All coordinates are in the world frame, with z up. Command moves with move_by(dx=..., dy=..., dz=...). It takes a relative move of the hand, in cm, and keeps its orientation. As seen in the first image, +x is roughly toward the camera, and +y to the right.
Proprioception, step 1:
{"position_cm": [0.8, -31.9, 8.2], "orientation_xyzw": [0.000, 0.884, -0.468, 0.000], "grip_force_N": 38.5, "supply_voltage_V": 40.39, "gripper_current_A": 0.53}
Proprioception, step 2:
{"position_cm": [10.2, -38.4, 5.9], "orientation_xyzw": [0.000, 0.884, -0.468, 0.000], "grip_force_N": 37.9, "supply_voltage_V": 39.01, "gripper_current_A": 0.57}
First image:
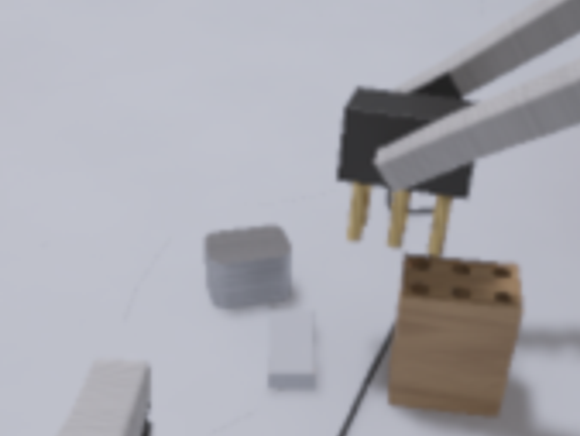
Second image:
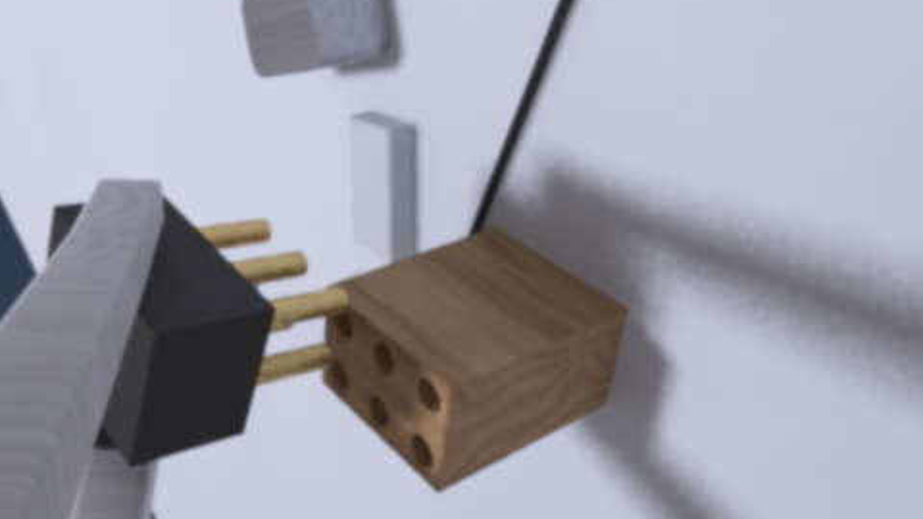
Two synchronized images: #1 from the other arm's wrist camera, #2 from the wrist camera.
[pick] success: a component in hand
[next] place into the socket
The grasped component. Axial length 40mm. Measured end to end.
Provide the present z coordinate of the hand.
5.9 cm

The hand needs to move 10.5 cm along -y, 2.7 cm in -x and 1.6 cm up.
move_by(dx=-2.7, dy=-10.5, dz=1.6)
